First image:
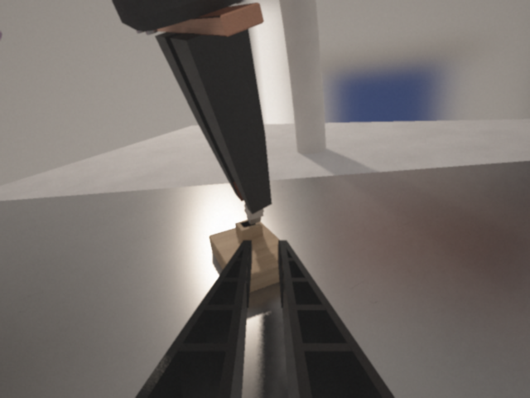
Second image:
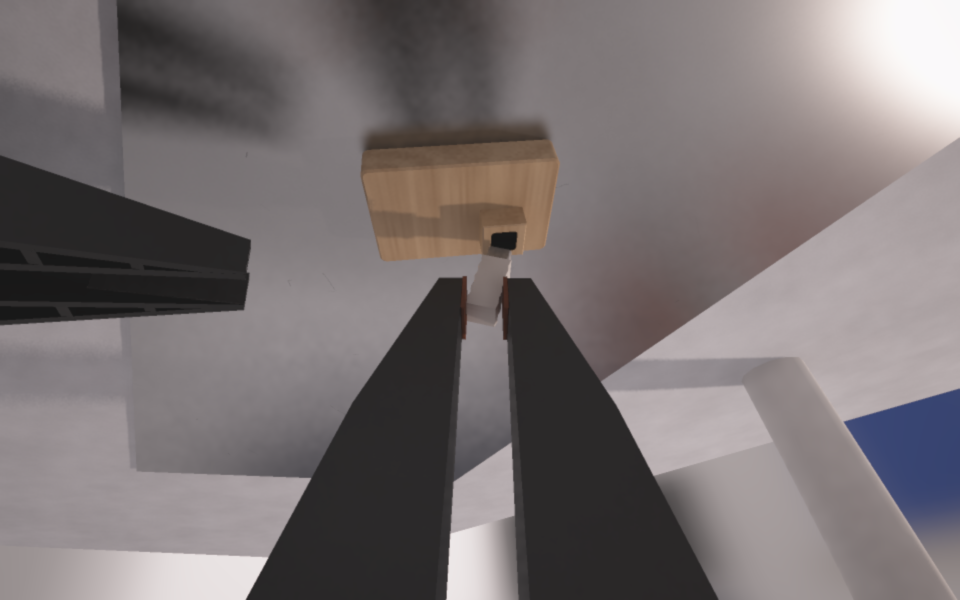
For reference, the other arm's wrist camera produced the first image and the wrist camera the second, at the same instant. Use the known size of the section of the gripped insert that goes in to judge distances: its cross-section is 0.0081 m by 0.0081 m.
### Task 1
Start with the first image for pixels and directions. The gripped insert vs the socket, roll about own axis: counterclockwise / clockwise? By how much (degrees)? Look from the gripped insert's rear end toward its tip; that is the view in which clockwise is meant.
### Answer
0°
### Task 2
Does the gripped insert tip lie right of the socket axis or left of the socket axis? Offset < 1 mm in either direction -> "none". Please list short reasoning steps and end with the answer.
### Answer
Tip at (253, 219), socket at (248, 223)
Gap along the axis ≈ 2.7 mm
Pushed straight in, it lands at (254, 222)
Its miss has a component of 6.2 px right
Scale that way ≈ 1.44 px/mm
Offset = 6.2 / 1.44 = 4.3 mm
=> right
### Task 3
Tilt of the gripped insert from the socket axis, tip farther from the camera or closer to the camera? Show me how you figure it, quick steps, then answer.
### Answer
If it were straight, the gripped insert would be seen about 65° from end-on
It's seen about 44° from end-on
Its rear end leans 65 - 44 = 21° closer to the camera, so its tip points farther from the camera
=> farther
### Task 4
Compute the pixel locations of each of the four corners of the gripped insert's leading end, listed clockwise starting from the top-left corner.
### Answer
(246, 217), (256, 214), (261, 221), (250, 224)
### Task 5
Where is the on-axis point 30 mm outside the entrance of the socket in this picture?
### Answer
(242, 183)
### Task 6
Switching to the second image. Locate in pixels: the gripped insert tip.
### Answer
(499, 255)
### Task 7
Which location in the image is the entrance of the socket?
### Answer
(503, 241)
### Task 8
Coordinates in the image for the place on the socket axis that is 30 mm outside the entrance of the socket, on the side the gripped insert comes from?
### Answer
(518, 310)
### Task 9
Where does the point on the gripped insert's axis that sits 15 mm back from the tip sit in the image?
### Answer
(489, 287)
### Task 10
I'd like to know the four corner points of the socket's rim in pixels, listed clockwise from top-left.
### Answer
(491, 233), (517, 231), (515, 250), (490, 252)
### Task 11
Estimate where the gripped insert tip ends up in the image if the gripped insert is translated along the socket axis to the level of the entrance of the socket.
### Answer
(498, 250)
